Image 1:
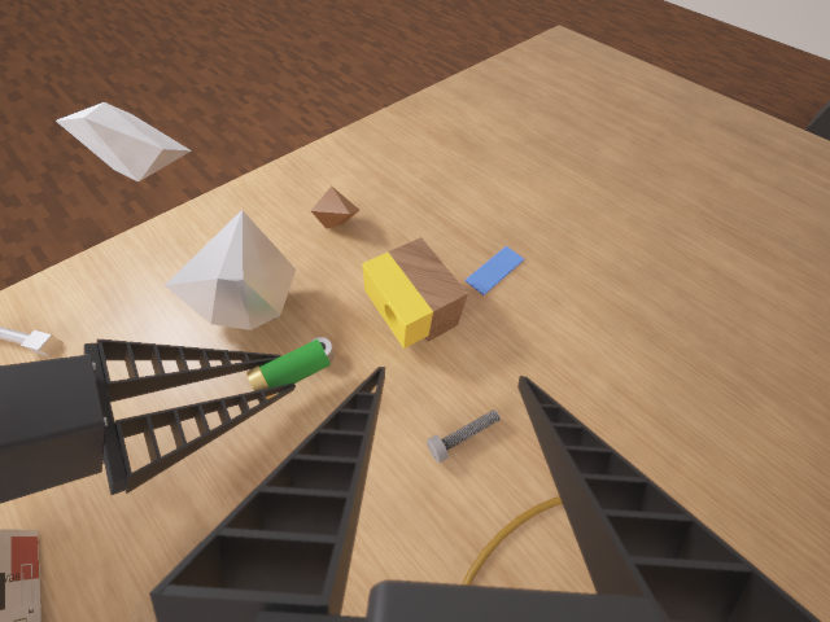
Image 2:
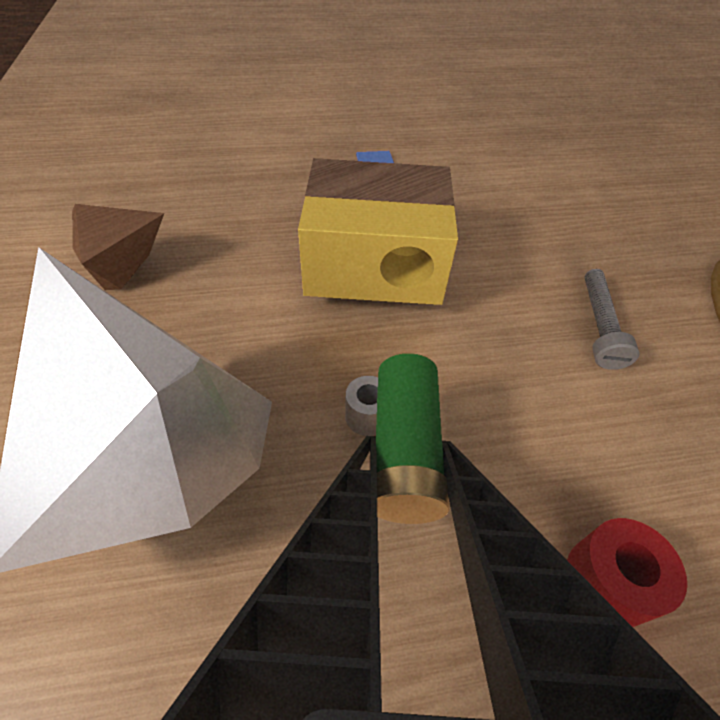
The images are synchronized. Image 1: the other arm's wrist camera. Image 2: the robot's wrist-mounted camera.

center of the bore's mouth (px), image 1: (391, 318)
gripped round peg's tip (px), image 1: (323, 352)
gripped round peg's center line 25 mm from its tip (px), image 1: (293, 367)
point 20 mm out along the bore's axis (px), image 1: (370, 328)
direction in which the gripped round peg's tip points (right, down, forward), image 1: [0.84, -0.43, 0.33]
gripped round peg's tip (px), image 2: (407, 372)
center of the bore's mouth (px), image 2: (406, 268)
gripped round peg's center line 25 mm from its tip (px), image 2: (408, 428)
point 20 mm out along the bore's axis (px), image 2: (407, 298)
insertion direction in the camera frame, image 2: [0.05, -0.78, 0.62]
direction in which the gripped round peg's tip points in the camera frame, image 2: [0.05, -0.78, 0.62]
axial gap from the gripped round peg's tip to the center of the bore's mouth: 61.0 mm
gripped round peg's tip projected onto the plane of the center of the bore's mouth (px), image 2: (406, 268)
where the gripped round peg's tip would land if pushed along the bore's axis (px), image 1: (391, 318)
